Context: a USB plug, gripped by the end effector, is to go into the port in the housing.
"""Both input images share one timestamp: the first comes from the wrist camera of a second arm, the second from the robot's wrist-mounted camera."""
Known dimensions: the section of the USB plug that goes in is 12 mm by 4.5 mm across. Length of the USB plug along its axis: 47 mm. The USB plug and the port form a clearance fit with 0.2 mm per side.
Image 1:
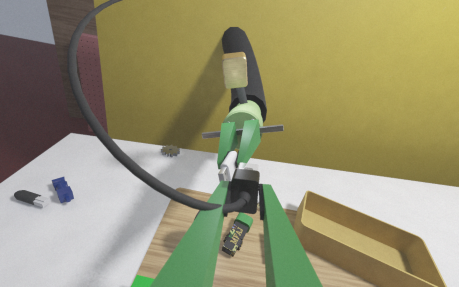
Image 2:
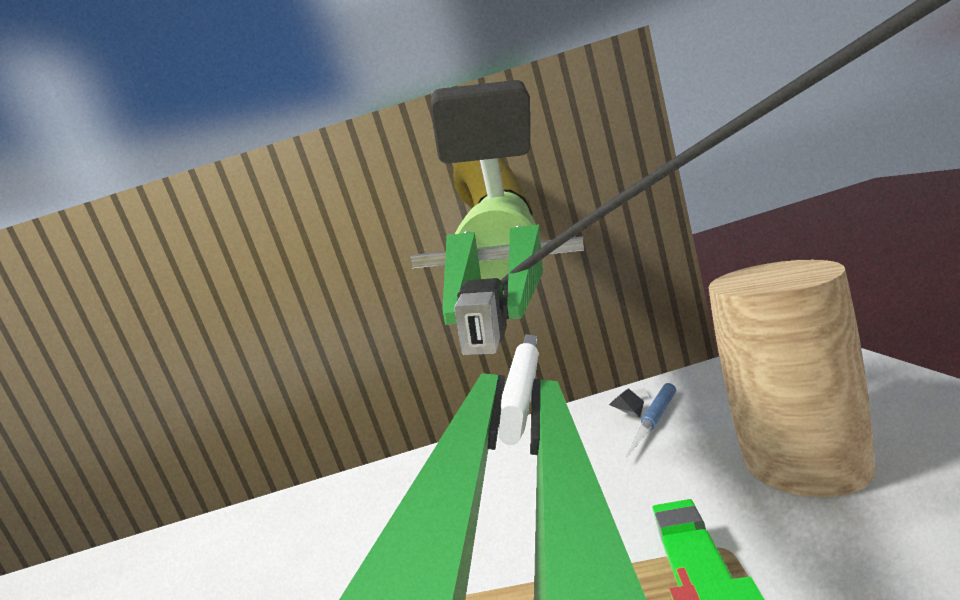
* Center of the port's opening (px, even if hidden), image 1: [248, 176]
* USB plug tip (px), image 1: [221, 180]
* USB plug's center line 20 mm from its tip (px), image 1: [227, 169]
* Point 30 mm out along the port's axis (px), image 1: [251, 159]
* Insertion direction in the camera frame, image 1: [-0.18, 0.34, -0.92]
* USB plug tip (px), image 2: [529, 348]
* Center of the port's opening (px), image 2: [475, 330]
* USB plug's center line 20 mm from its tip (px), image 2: [522, 376]
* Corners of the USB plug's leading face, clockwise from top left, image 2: [525, 333], [537, 335], [533, 363], [522, 361]
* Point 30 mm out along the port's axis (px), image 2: [459, 368]
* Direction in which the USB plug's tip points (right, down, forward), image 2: [0.22, -0.37, 0.90]
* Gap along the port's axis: 2.6 mm
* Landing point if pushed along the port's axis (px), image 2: [529, 345]
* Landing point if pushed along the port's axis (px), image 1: [221, 182]

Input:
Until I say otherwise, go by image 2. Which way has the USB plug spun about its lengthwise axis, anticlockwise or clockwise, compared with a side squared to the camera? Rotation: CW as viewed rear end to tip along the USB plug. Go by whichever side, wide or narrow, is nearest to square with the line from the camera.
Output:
Anticlockwise

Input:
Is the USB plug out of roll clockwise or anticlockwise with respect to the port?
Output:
Clockwise

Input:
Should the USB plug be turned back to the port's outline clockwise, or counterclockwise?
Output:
counterclockwise

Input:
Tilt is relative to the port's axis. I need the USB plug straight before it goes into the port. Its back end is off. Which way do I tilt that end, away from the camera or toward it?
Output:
Toward the camera.

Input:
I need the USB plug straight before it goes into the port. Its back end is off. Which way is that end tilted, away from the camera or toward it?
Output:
Away from the camera.

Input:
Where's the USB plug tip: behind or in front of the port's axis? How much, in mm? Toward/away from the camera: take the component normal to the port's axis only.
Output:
0.6 mm behind

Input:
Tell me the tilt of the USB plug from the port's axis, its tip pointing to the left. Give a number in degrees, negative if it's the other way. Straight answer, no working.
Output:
-3
